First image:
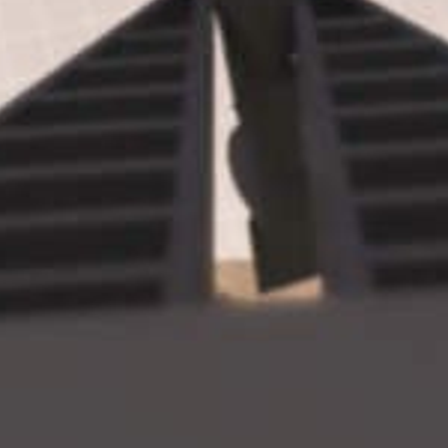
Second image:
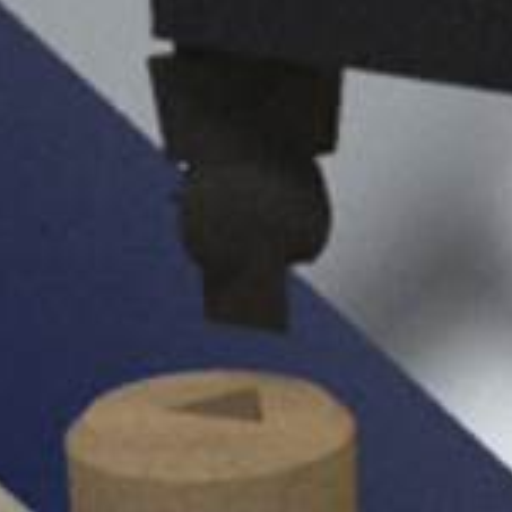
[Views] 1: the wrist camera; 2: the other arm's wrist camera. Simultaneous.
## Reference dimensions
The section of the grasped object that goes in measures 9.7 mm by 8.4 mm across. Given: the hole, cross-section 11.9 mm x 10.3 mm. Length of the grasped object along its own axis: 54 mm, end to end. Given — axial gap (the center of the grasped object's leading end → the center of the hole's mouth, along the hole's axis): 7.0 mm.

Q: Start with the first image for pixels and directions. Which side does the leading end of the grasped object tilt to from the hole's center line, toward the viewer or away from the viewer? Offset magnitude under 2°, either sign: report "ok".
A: ok

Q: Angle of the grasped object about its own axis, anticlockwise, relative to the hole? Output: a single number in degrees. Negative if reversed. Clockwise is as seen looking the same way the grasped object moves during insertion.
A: -1

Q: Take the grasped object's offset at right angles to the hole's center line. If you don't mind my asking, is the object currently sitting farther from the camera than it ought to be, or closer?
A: closer

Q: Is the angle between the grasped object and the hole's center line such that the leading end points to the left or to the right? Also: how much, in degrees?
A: 5° right

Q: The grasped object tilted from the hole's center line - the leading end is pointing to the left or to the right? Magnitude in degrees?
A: 5° right
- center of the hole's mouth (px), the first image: [239, 318]
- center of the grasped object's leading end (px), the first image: [290, 272]
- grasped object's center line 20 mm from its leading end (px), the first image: [267, 114]
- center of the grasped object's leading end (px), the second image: [259, 319]
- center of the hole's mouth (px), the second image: [224, 404]
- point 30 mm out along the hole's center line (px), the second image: [208, 100]
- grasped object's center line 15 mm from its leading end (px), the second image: [252, 175]
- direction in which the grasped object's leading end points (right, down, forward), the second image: [0.05, 0.94, 0.35]
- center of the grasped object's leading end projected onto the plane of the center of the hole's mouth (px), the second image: [262, 385]
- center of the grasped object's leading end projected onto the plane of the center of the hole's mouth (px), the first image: [293, 326]

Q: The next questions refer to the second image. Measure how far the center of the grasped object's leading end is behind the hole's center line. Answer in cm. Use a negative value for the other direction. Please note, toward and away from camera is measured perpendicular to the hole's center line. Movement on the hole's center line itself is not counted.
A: 0.54
